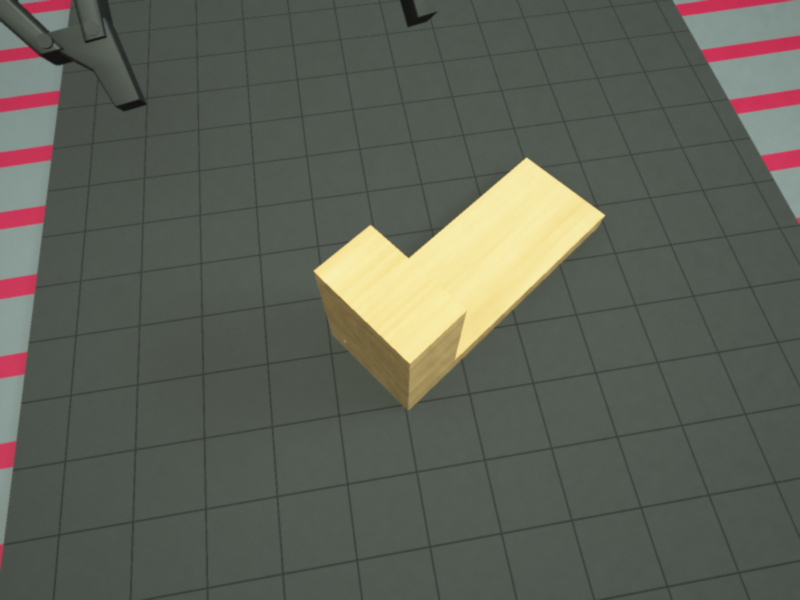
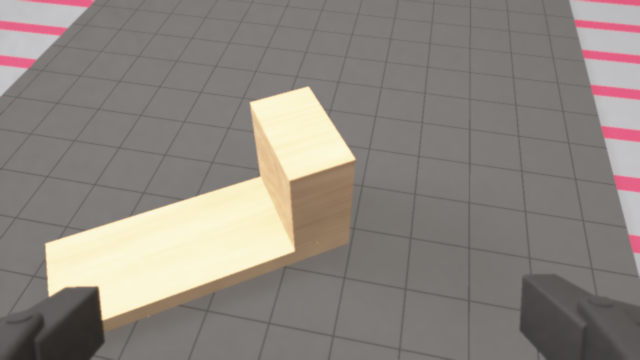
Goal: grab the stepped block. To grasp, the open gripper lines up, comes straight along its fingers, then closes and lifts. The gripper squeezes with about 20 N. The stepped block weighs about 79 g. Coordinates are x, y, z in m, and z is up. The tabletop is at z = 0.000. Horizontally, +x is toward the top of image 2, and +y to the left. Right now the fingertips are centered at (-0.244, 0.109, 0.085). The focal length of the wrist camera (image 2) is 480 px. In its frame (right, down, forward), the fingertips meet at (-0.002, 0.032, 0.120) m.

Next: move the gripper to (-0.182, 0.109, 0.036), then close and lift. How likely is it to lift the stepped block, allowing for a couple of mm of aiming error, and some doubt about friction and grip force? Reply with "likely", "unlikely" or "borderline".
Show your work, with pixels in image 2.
Open fingertips: (187, 225) and (440, 219)
Their height above the table: 0.036 m
Way in: clear.
The fingers overlap it by 0.003 m from their tips.
They only catch its edge, so the first finger pushes it aside.
Answer: unlikely

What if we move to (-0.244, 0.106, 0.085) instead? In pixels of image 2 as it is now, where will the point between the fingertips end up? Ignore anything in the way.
(324, 309)
